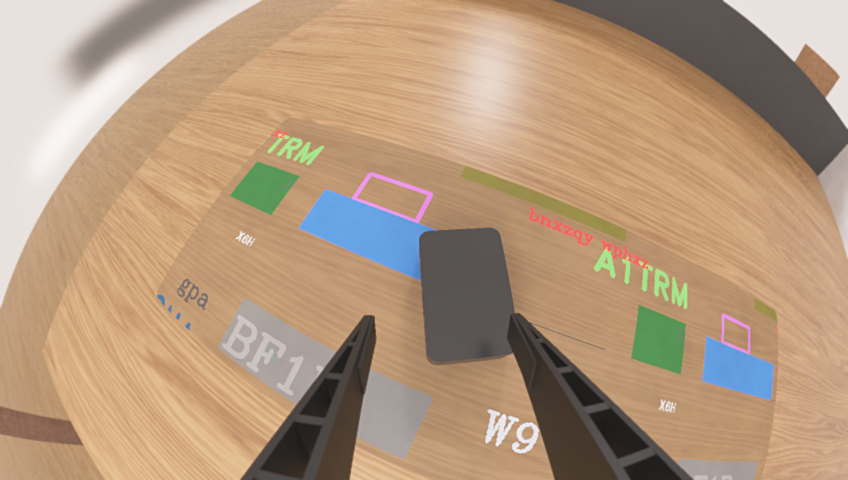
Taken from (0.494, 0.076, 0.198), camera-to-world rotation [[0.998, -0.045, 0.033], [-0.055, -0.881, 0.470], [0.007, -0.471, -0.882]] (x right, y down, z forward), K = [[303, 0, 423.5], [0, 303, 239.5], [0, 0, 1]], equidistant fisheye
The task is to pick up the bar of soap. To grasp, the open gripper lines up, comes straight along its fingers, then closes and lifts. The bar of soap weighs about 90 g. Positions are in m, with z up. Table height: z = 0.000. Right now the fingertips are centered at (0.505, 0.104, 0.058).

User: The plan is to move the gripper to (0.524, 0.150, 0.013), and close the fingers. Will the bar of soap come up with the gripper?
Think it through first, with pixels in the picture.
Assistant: Open fingertips: (413, 270) and (507, 270)
Their height above the table: 0.013 m
Way in: clear.
The fingers overlap it by 0.024 m from their tips.
Width at the pads: 0.055 m
Once gripped, the pads press on it about 5° from head-on.
Weight: about 90 g
Center of mass: (464, 295)
The pads can hold that.
Answer: Yes.
